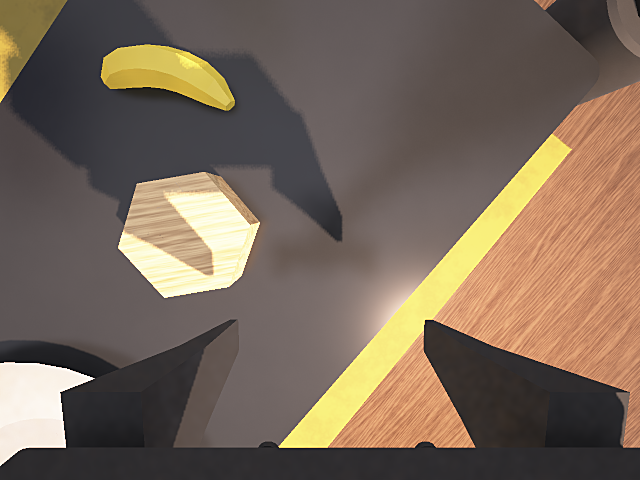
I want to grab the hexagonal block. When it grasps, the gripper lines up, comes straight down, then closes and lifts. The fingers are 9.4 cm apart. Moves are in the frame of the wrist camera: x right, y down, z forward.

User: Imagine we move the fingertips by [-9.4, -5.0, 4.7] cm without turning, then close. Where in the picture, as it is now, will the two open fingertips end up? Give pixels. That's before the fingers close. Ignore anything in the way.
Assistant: [118, 236] and [259, 237]

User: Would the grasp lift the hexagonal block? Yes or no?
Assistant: Yes

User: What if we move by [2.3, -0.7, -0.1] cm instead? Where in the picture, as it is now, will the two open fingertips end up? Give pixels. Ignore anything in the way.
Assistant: [284, 320] and [470, 320]
